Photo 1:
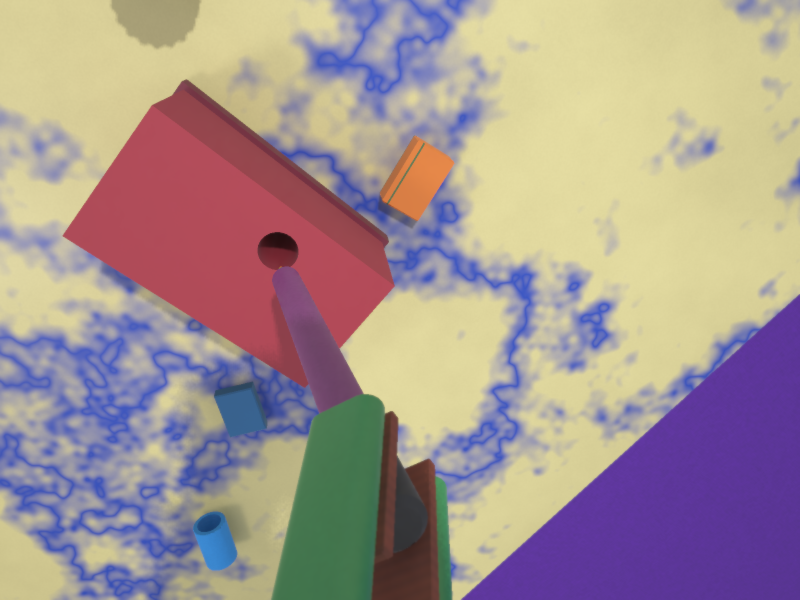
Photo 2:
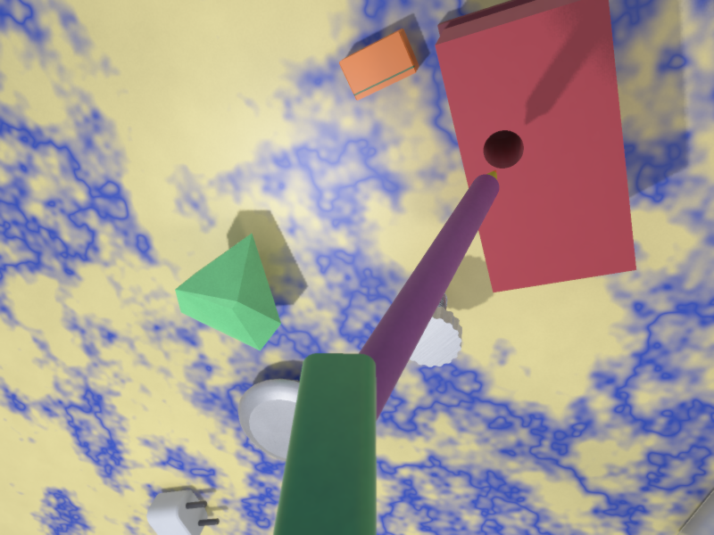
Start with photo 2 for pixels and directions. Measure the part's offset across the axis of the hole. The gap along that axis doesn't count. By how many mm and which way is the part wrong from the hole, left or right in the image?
3 mm left
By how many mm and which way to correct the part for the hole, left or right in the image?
3 mm right
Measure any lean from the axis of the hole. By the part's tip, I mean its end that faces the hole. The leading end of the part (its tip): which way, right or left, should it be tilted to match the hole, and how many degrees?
Left, 11.6°
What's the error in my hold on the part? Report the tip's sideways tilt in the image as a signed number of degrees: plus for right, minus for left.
11.6°
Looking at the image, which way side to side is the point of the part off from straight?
Right
